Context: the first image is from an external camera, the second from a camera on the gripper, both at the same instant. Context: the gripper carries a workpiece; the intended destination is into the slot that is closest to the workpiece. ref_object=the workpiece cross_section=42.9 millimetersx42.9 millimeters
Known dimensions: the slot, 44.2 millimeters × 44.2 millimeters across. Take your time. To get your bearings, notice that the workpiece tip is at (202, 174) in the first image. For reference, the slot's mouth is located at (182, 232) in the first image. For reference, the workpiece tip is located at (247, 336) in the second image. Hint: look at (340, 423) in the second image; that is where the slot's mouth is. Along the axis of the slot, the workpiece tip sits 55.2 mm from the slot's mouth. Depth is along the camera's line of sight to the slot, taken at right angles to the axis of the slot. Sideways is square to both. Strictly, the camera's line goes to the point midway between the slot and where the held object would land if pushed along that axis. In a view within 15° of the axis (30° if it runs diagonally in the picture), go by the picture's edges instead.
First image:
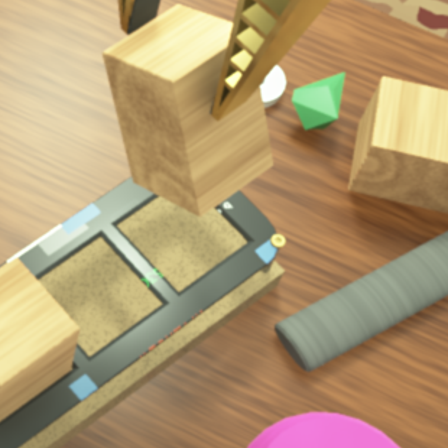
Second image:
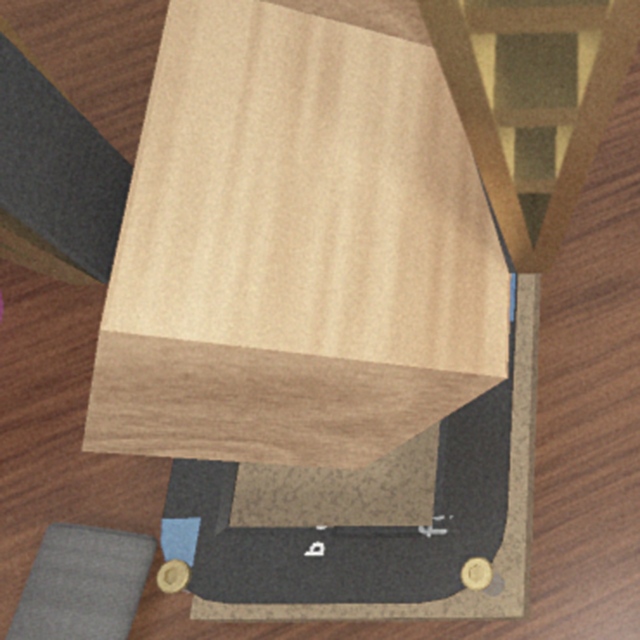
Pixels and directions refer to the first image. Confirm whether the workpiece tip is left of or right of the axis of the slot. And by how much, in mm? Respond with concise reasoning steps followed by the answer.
Leading end at (202, 174), slot at (182, 232)
Gap along the axis ≈ 55.2 mm
Pushed straight in, it lands at (181, 236)
Its miss has a component of 0.0 px left
Scale that way ≈ 2.15 px/mm
Offset = 0.0 / 2.15 = 0.0 mm
=> 0.0 mm
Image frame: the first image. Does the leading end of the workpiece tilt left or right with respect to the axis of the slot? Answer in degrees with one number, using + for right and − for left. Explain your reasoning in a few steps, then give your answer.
Leading end at (202, 174)
50 mm back along its center line: (182, 78)
If it were straight, that would be at (224, 109)
The difference has a component of 50.4 px left
At about 2.49 px/mm, that's 50.4 / 2.49 = 20.2 mm
Its back end leans asin(20.2 / 50) = 24° that way, so its leading end points right
=> 24
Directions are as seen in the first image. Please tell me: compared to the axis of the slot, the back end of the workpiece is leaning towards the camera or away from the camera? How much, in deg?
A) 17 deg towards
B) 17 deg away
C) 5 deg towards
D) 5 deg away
B
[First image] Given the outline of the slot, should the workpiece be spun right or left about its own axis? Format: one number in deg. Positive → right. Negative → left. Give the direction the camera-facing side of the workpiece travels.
-1
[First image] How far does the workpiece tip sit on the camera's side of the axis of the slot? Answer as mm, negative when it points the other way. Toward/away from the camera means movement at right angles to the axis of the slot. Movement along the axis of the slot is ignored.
2.3
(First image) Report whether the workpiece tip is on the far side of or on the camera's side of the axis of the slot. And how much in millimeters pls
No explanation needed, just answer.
camera's side, 2.3 mm
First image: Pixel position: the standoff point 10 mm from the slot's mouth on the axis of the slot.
(186, 221)
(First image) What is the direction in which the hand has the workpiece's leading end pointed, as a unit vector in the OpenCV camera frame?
[0.27, 0.75, 0.60]
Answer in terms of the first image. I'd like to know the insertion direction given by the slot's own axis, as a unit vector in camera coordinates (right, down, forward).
[-0.02, 0.46, 0.89]
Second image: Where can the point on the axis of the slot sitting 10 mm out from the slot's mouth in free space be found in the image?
(327, 412)
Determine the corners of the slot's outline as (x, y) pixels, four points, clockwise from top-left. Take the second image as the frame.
(257, 330), (446, 328), (431, 524), (225, 526)
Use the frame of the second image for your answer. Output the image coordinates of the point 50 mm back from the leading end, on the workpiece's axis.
(310, 232)
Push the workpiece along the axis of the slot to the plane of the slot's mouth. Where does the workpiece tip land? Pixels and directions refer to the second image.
(336, 414)
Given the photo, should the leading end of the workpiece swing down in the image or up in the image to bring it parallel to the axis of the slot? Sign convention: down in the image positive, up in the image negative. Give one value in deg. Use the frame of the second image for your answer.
1
